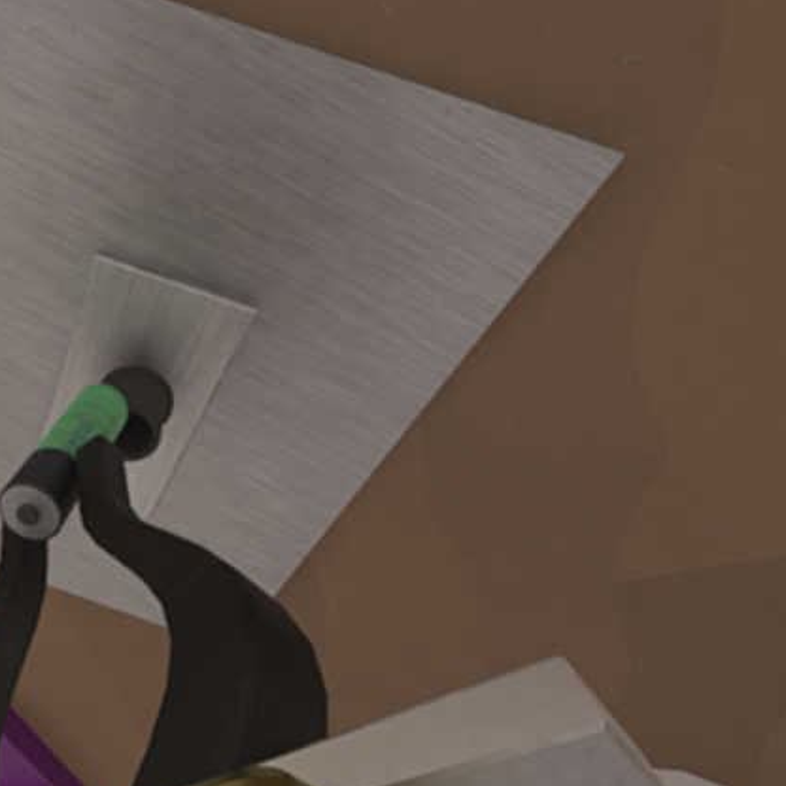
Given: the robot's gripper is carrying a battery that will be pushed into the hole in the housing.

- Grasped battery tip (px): [101, 408]
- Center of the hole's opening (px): [126, 434]
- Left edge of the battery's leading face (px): [76, 399]
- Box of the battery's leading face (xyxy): [75, 383, 128, 432]
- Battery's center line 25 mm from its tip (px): [70, 453]
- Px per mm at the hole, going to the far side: 3.1
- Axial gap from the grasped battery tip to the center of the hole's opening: 2.4 mm
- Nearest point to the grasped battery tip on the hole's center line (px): [124, 438]
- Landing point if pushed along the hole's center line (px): [103, 403]

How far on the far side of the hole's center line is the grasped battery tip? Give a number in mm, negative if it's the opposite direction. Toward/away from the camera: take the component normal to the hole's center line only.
-7.4

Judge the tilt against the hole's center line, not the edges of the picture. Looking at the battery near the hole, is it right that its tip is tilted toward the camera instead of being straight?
No

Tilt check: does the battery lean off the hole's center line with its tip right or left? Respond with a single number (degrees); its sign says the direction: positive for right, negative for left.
9
